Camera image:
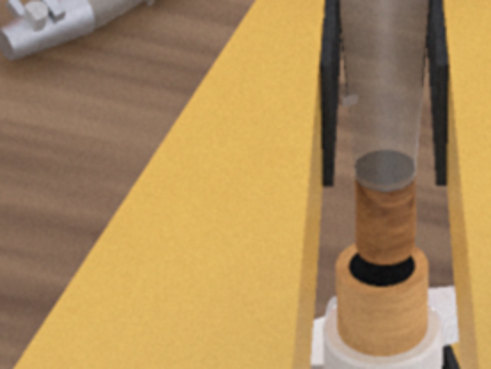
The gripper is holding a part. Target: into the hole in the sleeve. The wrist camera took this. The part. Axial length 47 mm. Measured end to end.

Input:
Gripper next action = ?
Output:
It's lined up and straight, so slide it straight in.
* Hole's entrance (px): (382,265)
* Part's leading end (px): (385,246)
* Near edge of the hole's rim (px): (382,287)
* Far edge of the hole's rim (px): (381,245)
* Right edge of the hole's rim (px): (415,265)
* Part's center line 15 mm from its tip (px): (384,118)
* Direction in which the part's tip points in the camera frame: [0.00, 0.93, 0.36]
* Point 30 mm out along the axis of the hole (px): (380,1)
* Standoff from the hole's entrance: 2.3 mm
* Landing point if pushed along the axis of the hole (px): (385,265)
